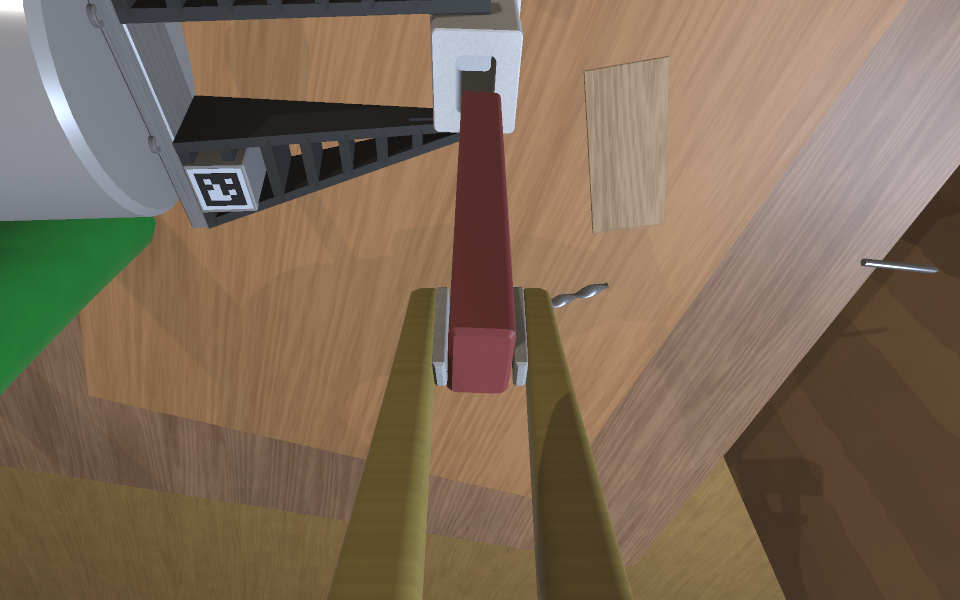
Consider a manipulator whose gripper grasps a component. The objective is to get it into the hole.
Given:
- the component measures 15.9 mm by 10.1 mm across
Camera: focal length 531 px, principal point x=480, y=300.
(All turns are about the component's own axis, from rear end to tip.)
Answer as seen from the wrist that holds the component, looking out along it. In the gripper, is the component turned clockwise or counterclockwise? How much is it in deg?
Clockwise, 3 deg
